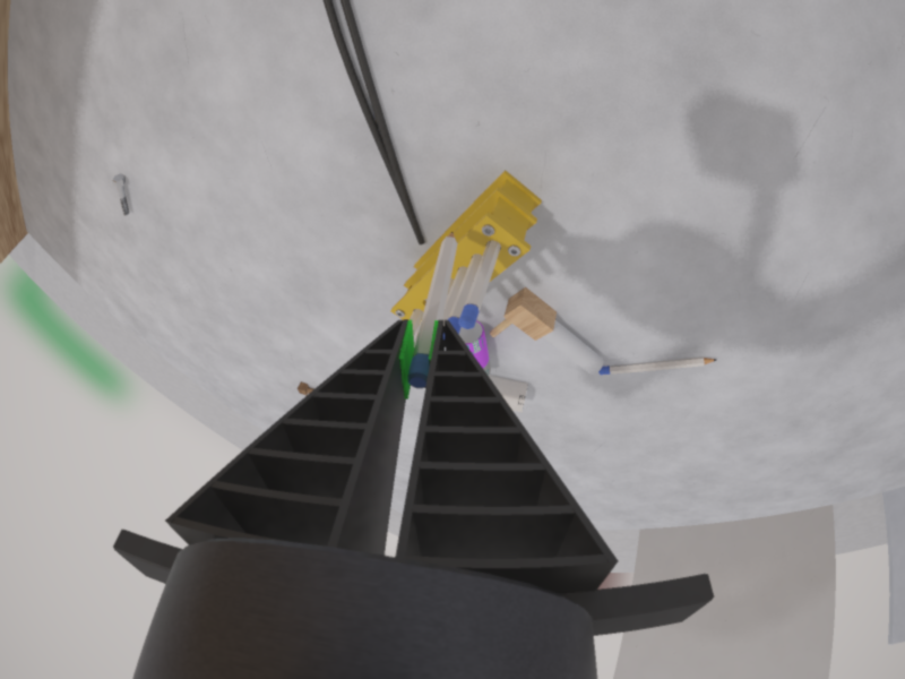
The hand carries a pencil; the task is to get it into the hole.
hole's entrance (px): (428, 303)
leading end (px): (452, 232)
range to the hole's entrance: 25.3 cm

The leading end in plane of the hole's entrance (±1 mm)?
no
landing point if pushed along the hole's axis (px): (456, 224)
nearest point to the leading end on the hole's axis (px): (425, 311)

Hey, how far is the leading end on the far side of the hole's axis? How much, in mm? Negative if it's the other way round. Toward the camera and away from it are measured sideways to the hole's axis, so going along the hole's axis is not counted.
-65

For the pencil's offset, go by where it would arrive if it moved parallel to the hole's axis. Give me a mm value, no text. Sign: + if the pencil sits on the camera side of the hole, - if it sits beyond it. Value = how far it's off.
65

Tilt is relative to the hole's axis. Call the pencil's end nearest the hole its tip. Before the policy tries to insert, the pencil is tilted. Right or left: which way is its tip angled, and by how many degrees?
Left, 6 degrees

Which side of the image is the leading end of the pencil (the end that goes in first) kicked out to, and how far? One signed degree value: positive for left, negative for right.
6°

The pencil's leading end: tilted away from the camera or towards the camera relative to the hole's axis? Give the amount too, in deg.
13° away

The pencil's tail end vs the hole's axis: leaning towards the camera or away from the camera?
towards
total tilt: 15°
